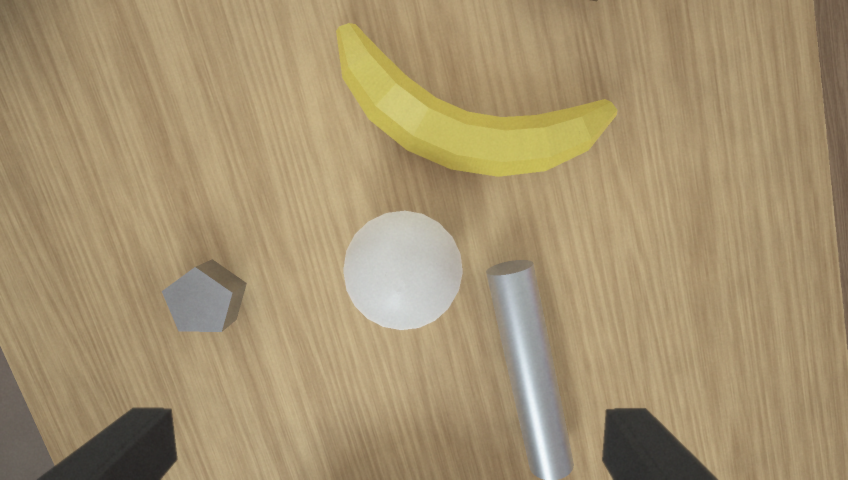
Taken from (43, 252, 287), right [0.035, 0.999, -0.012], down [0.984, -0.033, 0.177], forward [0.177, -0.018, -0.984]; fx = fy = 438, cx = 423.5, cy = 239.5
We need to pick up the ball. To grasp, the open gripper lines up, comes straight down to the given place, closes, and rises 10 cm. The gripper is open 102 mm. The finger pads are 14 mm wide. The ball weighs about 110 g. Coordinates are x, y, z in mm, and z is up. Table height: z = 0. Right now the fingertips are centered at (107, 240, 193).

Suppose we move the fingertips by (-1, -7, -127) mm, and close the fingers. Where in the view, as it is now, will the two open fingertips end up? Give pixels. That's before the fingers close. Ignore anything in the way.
(300, 283) and (494, 282)

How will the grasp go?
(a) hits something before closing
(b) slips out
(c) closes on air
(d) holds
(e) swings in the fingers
b

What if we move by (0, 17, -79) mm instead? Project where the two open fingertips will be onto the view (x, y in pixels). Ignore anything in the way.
(324, 316) and (570, 315)

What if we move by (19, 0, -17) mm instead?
(217, 457) and (577, 458)

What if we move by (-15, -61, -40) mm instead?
(53, 322) and (366, 322)
